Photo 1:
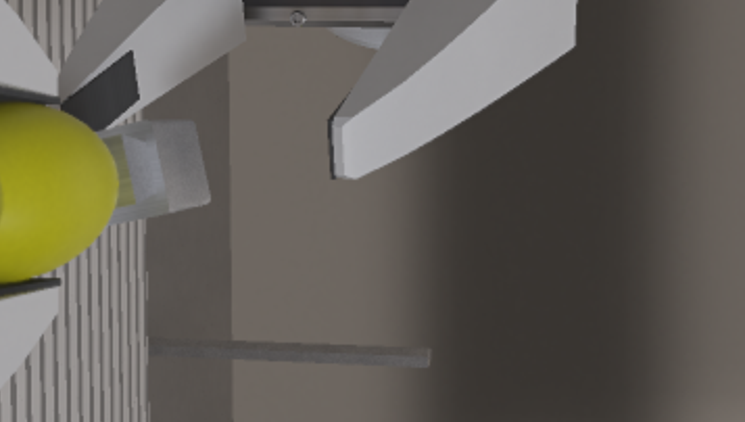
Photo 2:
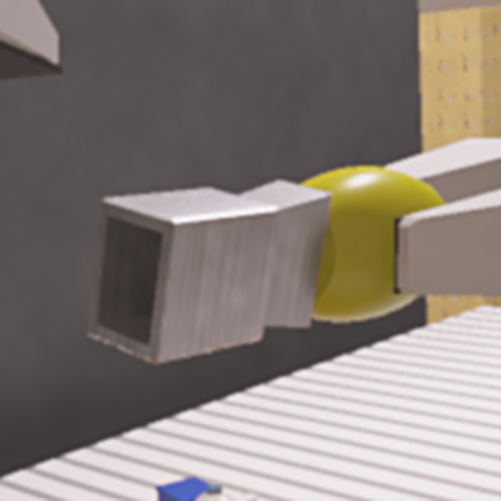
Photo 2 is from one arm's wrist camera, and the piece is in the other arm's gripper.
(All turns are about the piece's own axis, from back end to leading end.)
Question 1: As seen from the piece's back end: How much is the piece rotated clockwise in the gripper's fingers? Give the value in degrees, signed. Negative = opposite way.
-11
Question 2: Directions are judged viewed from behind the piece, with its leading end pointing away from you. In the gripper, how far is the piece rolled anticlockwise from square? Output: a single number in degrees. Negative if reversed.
11
